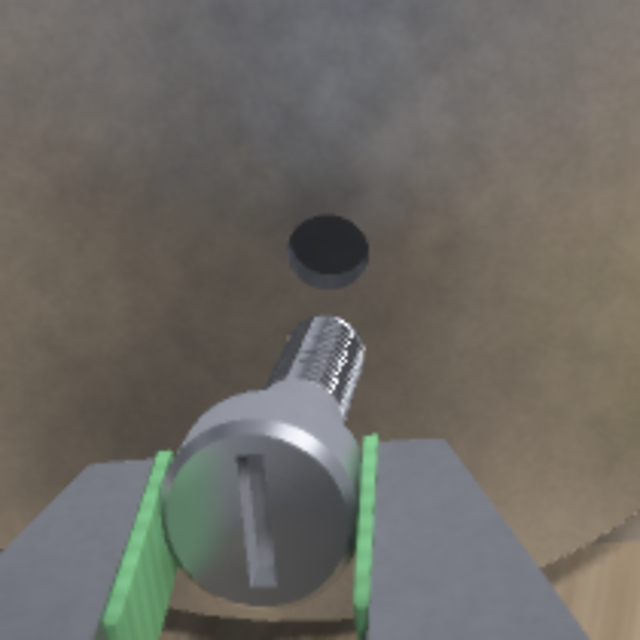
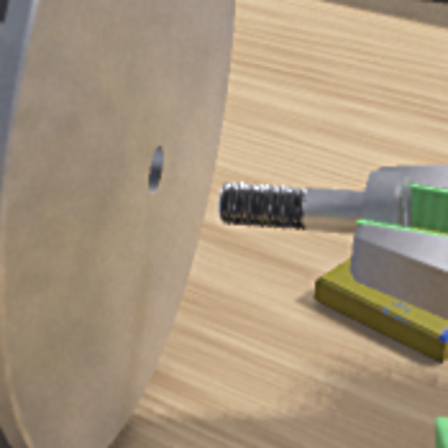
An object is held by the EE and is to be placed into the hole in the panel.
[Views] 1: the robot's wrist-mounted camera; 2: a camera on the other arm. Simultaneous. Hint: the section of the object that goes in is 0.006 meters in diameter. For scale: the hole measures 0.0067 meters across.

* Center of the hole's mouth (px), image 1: (328, 252)
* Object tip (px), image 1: (325, 351)
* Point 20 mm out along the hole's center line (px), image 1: (308, 385)
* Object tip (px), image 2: (224, 202)
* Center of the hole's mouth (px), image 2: (156, 169)
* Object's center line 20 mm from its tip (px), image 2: (369, 213)
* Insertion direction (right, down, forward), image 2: [-0.96, -0.15, 0.24]
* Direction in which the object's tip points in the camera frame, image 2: [-0.93, -0.04, 0.36]
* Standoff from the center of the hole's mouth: 9.9 mm
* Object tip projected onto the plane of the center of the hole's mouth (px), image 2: (155, 190)
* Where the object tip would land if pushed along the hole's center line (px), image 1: (333, 289)
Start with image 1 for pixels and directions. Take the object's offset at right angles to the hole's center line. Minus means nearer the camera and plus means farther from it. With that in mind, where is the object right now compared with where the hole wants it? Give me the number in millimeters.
+3.2 mm
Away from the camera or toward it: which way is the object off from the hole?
away
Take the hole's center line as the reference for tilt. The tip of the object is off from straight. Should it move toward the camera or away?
toward
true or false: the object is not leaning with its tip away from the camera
false
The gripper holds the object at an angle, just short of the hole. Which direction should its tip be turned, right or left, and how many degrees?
Left, 6.0 degrees
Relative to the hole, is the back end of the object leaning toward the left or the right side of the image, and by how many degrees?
Toward the left side, 6.0 degrees
